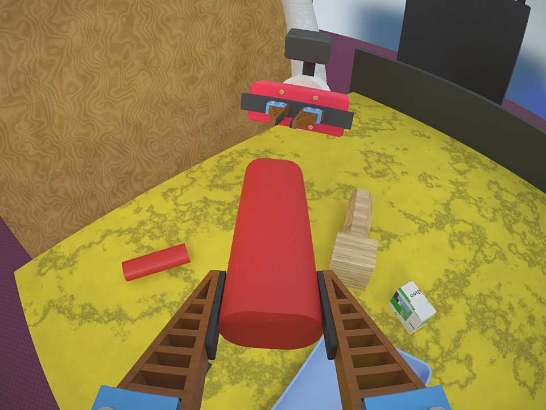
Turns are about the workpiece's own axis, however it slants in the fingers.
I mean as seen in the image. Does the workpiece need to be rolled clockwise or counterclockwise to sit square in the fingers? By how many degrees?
5.3 deg counterclockwise

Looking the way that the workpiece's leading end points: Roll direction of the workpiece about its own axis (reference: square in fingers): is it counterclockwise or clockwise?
clockwise

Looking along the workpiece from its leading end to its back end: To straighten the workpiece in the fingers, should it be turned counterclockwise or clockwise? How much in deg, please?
5.3 deg clockwise

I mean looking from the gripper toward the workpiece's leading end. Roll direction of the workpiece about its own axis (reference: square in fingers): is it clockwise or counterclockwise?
clockwise

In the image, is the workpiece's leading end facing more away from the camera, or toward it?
away
